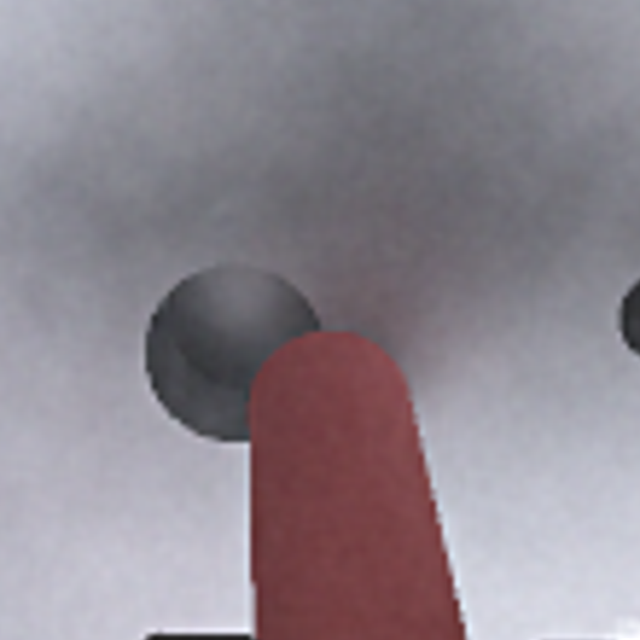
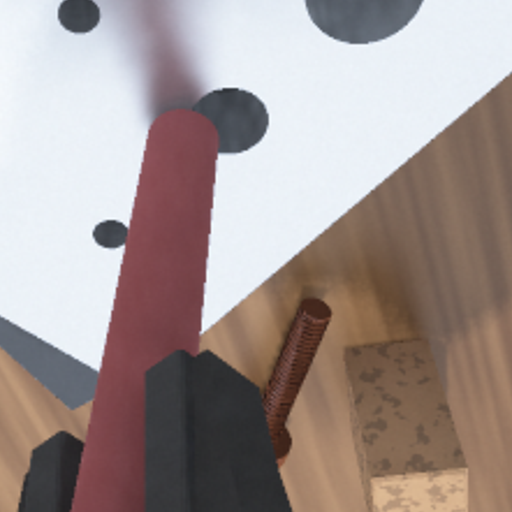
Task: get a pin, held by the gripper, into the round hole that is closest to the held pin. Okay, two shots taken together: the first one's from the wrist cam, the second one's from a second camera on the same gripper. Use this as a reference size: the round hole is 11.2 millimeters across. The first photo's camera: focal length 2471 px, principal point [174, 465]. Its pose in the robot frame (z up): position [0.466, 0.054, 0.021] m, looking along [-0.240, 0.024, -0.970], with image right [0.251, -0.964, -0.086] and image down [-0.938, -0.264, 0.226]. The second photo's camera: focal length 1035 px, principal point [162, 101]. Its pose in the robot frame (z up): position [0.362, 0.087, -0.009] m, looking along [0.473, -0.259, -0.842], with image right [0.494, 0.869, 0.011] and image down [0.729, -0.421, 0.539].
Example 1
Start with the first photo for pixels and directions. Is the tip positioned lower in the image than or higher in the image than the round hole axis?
lower
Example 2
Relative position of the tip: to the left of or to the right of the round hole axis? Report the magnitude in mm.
right, 6 mm
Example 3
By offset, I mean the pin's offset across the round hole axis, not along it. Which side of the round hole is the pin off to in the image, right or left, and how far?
Right, 6 mm
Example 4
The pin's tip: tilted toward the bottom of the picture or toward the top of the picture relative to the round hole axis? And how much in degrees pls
up, 5°
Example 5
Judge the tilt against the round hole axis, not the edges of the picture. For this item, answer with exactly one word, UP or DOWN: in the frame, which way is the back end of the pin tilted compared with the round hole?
DOWN
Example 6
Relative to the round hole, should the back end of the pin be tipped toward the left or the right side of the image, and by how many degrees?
Toward the left side, 4 degrees
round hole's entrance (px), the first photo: [234, 354]
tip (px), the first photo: [329, 409]
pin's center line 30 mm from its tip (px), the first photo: [351, 585]
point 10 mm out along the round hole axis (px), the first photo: [223, 385]
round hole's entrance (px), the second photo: [228, 121]
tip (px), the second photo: [183, 139]
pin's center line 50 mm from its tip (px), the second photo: [141, 418]
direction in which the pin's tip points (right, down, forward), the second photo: [0.10, -0.52, 0.85]
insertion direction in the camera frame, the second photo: [-0.01, -0.54, 0.84]
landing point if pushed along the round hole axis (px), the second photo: [182, 133]
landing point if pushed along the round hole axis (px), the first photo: [330, 404]
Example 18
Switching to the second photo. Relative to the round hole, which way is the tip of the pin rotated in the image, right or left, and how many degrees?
Right, 6 degrees
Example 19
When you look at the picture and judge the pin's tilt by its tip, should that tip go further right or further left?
The tip should go further left.
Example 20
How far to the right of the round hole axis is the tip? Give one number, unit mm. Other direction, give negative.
-7
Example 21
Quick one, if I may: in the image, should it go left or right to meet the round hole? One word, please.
right
